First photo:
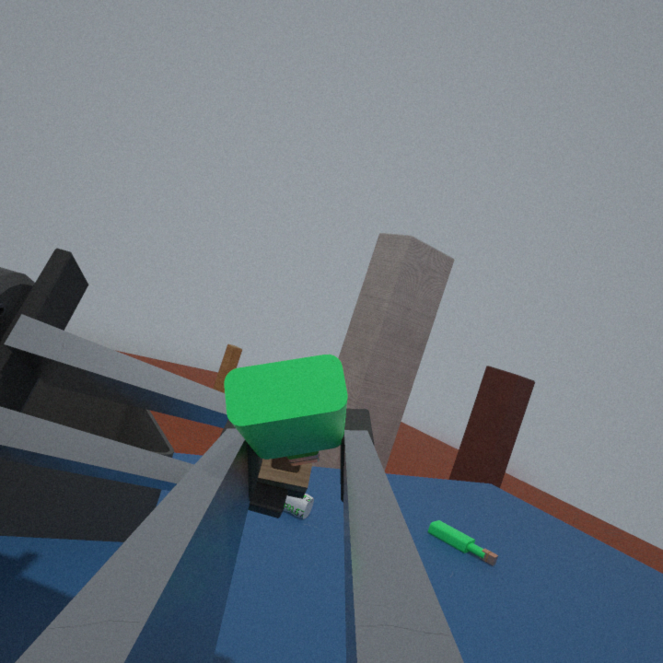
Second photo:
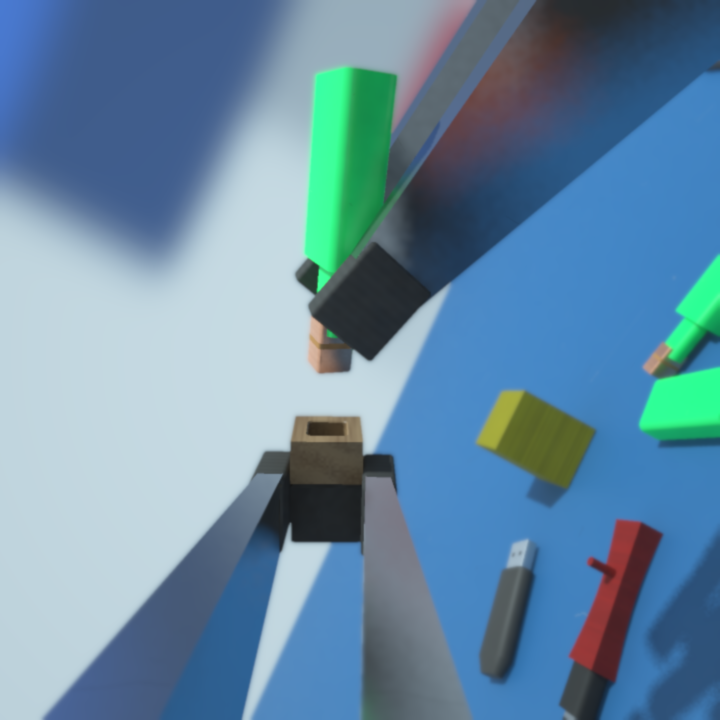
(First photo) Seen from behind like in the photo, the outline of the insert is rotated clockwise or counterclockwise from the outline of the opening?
counterclockwise

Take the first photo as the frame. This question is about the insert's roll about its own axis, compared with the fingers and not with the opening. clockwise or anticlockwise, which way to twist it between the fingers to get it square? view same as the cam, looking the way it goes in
clockwise

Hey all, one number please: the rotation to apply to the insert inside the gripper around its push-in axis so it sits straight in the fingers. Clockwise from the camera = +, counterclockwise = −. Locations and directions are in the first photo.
10°

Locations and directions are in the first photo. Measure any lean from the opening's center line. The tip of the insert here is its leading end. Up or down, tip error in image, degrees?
Up 3°

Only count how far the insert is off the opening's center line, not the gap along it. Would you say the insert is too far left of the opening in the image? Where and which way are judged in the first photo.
No

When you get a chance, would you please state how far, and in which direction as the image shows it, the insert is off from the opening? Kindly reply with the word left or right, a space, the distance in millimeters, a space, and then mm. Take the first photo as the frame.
right 3.9 mm

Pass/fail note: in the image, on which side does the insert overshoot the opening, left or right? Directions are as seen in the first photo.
Right

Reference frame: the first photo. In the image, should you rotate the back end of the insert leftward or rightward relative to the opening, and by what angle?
Rightward, 6°

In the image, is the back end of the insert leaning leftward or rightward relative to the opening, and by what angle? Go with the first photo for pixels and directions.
Leftward, 6°

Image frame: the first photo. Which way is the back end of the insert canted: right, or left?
It's canted left.

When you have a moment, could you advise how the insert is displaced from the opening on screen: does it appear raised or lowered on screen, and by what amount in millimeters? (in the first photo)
Lowered, 0.8 mm
